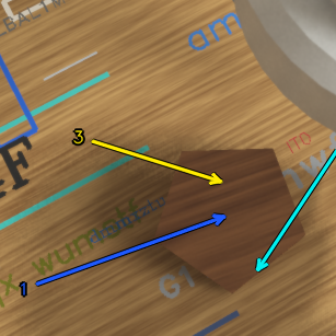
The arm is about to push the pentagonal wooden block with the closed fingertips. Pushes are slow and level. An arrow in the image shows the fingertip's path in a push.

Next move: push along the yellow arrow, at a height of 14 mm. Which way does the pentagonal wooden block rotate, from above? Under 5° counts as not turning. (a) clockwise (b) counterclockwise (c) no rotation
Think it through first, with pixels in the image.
The push goes from [93, 141] to [220, 181].
In the image, it goes mostly right.
The center of mass is at [229, 216].
The push's line passes above the center of mass.
Pushing right, above the center of mass, turns it clockwise.
Answer: a
